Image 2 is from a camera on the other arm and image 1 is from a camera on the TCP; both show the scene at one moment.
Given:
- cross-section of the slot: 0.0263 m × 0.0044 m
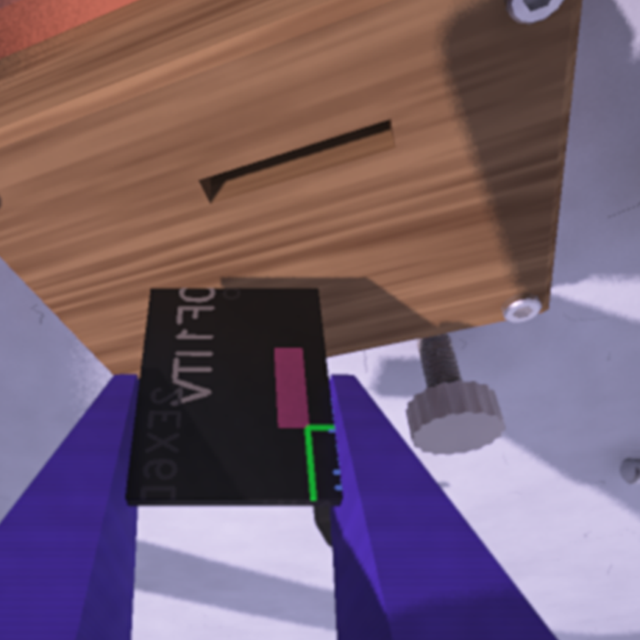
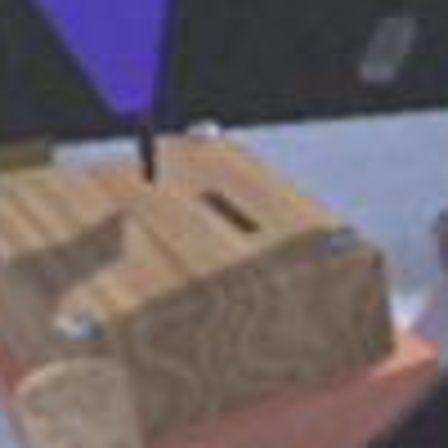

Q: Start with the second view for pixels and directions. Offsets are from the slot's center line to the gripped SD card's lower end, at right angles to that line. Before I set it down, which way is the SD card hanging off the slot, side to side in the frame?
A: Left

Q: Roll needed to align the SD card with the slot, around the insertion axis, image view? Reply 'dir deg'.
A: ccw 20

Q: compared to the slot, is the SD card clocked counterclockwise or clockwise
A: clockwise

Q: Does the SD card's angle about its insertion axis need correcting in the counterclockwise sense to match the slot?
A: Yes.

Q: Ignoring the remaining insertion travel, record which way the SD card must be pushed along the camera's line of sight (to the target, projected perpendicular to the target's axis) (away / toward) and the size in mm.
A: Toward, 8.9 mm
